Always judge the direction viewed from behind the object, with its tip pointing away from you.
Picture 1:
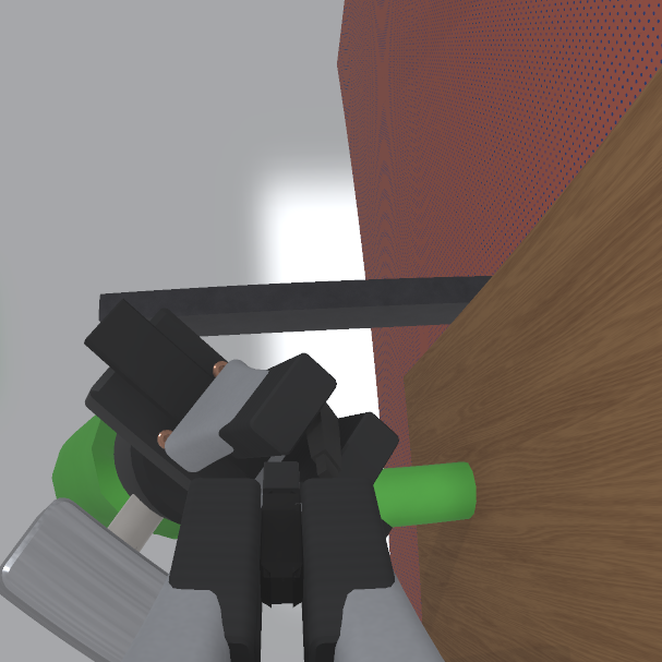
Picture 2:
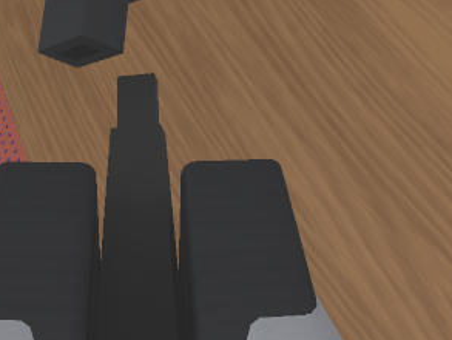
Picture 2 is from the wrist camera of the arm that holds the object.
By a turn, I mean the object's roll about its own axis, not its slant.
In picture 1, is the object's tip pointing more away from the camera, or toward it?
Toward

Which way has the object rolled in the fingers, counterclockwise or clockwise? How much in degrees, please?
Counterclockwise, 11.7 deg
